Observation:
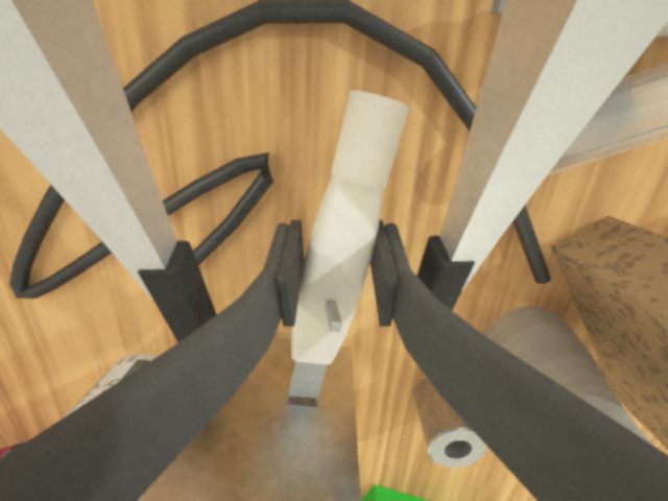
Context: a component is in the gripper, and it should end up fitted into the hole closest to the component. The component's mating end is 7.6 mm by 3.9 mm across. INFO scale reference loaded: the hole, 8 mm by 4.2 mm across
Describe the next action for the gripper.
Tilt the component's back end 5° to the left and 3° toward the viewer, pivoting on its tip. Turn it 8° clockwise, as seen from its back end. Move the component 2 mm toward the viewer. Then slide it straight in.
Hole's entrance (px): (302, 398)
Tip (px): (302, 391)
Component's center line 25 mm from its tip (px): (324, 308)
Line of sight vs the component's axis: 46°
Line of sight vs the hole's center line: 42°
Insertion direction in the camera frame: [-0.15, 0.90, 0.40]
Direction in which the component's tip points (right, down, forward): [-0.24, 0.91, 0.34]
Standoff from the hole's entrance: 0 mm
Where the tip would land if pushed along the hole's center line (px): (302, 392)
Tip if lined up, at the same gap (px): (302, 397)
